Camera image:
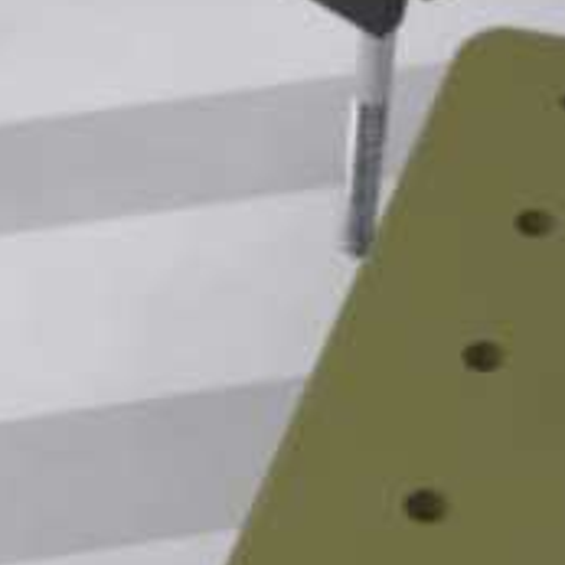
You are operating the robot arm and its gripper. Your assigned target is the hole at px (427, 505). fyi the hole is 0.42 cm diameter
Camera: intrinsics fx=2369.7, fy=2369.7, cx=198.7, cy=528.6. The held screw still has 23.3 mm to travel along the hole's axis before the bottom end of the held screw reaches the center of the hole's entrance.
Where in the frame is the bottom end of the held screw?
(354,250)
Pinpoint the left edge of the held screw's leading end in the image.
(336,249)
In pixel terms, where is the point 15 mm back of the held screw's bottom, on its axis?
(371,94)
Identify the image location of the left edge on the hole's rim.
(403,505)
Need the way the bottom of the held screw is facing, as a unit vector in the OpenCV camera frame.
[-0.05, 0.75, 0.66]
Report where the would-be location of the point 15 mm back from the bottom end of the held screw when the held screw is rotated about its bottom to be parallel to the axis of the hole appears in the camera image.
(355,106)
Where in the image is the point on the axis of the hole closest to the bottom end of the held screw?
(433,310)
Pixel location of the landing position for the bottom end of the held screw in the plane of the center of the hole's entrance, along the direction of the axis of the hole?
(354,445)
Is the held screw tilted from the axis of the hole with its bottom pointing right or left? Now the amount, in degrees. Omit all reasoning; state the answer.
left, 4.9°
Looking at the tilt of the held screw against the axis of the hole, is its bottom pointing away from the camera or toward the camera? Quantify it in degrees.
toward, 6.6°
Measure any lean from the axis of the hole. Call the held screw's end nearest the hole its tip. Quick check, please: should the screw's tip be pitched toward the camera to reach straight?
No
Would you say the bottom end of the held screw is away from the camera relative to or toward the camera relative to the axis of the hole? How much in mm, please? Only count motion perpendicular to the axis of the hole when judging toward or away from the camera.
away, 7.2 mm
